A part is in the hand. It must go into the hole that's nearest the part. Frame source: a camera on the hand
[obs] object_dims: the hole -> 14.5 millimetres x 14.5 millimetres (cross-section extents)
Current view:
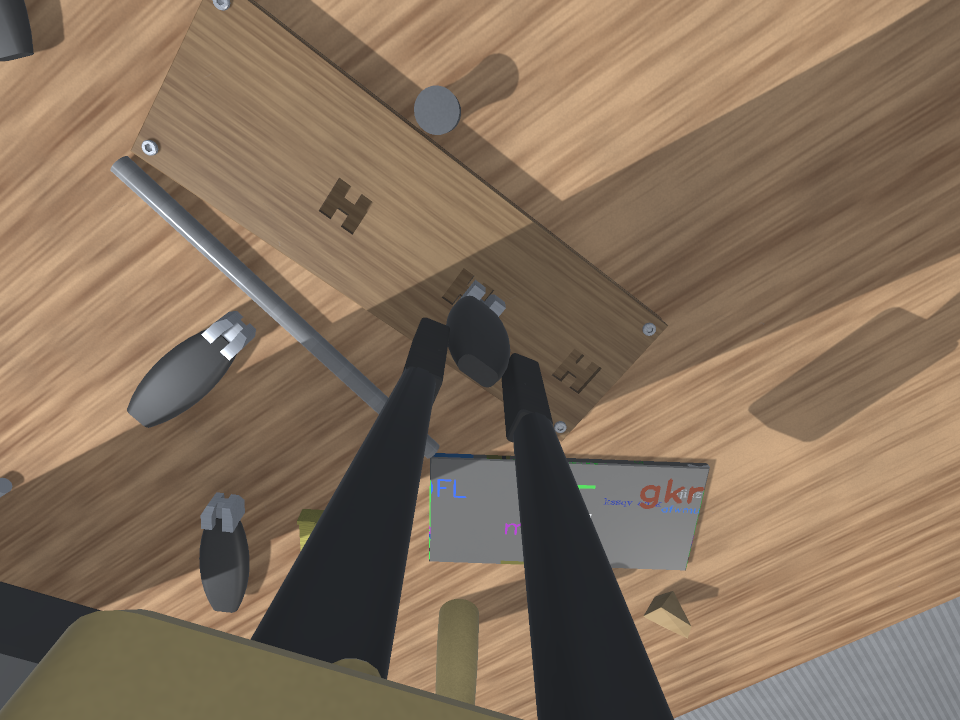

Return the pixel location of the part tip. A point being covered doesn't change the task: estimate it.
(478, 302)

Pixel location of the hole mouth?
(467, 293)

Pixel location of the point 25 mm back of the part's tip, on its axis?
(478, 323)

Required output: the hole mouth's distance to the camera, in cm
22.0 cm

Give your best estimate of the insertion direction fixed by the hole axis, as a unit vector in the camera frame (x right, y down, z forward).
[0.00, -0.38, 0.92]

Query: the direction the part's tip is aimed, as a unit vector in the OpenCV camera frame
[0.00, -0.38, 0.92]

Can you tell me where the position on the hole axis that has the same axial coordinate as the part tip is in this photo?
(467, 295)

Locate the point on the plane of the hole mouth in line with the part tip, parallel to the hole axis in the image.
(478, 301)

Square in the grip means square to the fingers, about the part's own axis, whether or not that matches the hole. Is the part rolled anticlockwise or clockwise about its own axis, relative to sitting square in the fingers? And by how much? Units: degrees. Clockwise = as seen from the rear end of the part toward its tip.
15° clockwise

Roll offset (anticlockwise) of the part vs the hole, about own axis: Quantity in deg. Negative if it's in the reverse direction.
-1

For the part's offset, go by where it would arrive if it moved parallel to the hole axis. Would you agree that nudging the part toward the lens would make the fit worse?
No

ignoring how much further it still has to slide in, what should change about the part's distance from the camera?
make it closer

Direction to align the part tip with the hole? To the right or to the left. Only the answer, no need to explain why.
left

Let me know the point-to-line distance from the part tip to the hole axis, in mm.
5.0

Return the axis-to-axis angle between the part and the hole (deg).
0
